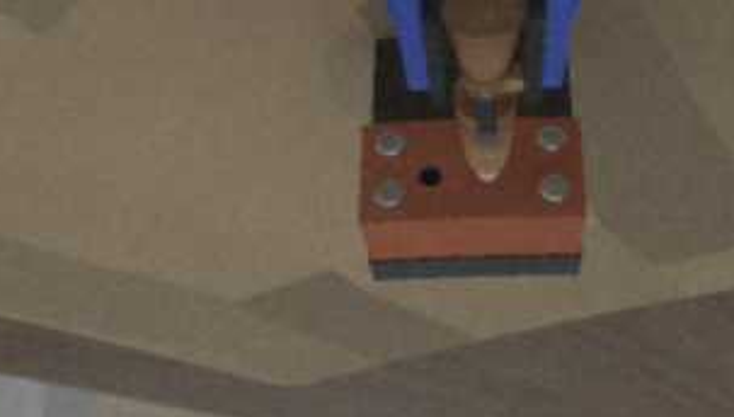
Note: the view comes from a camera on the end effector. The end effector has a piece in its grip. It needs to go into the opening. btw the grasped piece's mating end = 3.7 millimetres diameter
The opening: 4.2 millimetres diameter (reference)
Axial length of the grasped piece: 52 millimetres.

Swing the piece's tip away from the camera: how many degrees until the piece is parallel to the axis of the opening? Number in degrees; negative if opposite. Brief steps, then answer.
If it were straight, the piece would be seen about 30° from end-on
It's seen about 24° from end-on
Its rear end leans 30 - 24 = 6° toward the camera, so its tip points away from the camera
Answer: -6
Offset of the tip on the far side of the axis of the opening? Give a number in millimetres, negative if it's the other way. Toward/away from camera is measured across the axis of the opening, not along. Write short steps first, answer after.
Tip at (487, 171), opening at (430, 176)
Gap along the axis ≈ 2.8 mm
Pushed straight in, it lands at (488, 179)
Its miss has a component of 8.2 px toward the camera
Scale that way ≈ 4.76 px/mm
Offset = 8.2 / 4.76 = 1.7 mm
Answer: -1.7
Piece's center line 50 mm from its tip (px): (483, 12)
